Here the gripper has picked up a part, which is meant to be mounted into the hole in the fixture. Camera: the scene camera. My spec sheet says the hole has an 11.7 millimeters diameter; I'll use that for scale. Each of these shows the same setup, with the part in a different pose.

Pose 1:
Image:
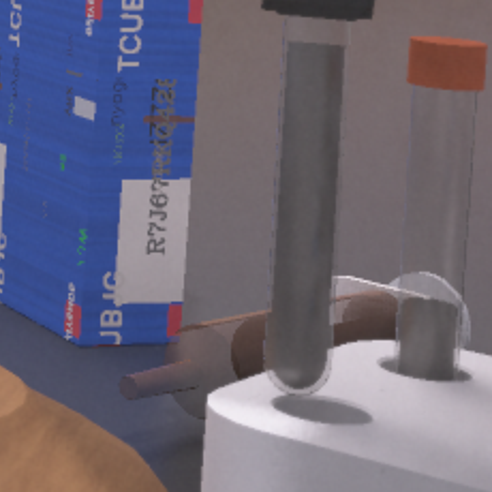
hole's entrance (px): x=323, y=409
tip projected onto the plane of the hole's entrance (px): x=295, y=400
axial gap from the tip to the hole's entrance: 0.6 mm

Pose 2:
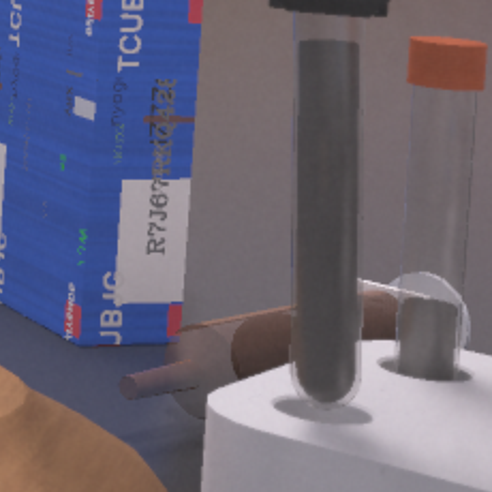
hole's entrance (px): x=323, y=409
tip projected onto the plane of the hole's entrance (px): x=324, y=427
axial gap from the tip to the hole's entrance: 2.2 mm

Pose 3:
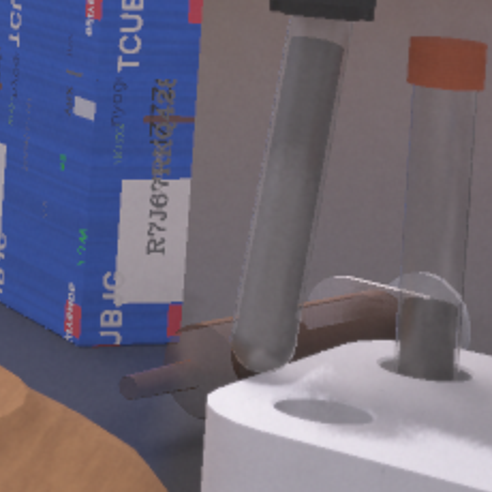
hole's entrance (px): x=323, y=409
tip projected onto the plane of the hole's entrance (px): x=256, y=380
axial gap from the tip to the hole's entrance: 1.1 mm

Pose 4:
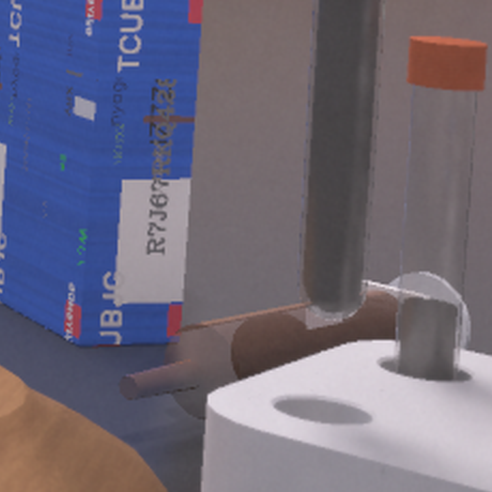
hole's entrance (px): x=323, y=409
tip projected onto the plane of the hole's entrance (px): x=323, y=413
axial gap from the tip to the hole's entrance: 11.6 mm
